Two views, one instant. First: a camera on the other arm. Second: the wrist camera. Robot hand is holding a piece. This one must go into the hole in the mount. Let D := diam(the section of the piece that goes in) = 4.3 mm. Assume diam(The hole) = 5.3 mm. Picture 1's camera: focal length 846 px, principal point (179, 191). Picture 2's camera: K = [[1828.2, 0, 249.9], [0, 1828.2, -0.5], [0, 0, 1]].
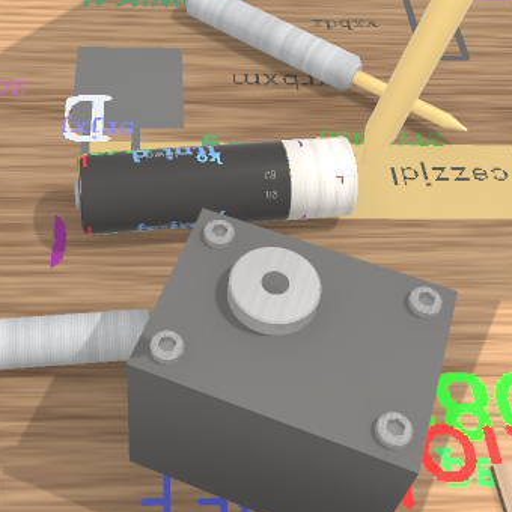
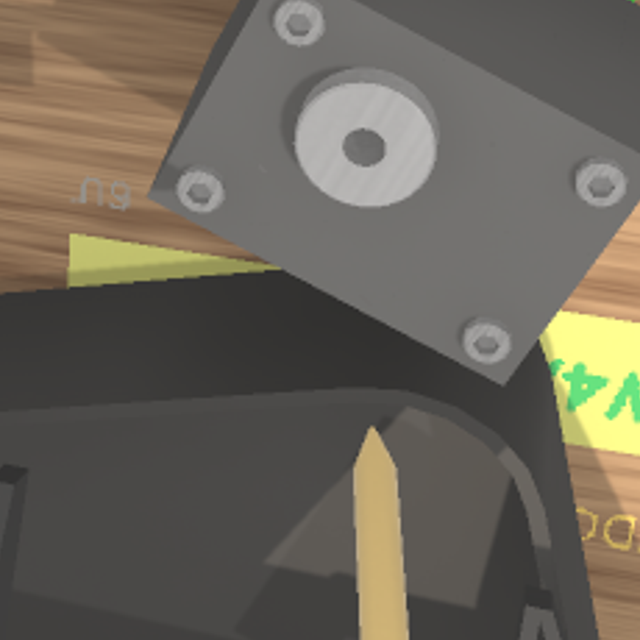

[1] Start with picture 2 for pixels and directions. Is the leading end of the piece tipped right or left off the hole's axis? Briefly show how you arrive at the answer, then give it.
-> Leading end at (372, 429)
20 mm back along its center line: (380, 572)
If it were straight, that would be at (346, 566)
The difference has a component of 34.5 px right
At about 10.98 px/mm, that's 34.5 / 10.98 = 3.1 mm
Its rear end leans asin(3.1 / 20) = 9° that way, so its leading end points left
Answer: Left
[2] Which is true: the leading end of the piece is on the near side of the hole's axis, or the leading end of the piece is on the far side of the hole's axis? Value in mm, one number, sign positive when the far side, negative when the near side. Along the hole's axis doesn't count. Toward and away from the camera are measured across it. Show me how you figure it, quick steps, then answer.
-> Picture 2: leading end at (372, 429), hole at (364, 147)
Picture 1: leading end at (363, 163), hole at (275, 282)
Let g be the gap along the axis, d the offset away from picture 2's camera, and s the offset to the right in picture 2
s ≈ 7.4 mm
In picture 2 it looks 27.5 mm out along the axis: 0.51 g + 0.86 d - 0.03 s = 27.5
In picture 1 it looks 19.3 mm out along the axis: 0.57 g - 0.81 d + 0.15 s = 19.3
Solving: g = 42.2 mm, d = 7.2 mm
Answer: 7.2
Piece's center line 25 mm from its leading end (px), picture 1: (437, 26)
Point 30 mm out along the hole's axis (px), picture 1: (298, 176)
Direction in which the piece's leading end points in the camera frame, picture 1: [-0.19, 0.63, 0.75]
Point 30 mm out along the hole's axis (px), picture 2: (329, 287)
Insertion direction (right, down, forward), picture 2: [0.18, -0.42, 0.89]
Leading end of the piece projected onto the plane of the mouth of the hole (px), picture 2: (413, 212)
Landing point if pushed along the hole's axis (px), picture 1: (316, 320)
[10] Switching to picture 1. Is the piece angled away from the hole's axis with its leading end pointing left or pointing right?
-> Left
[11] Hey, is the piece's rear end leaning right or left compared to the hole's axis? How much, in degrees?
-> Right, 9°
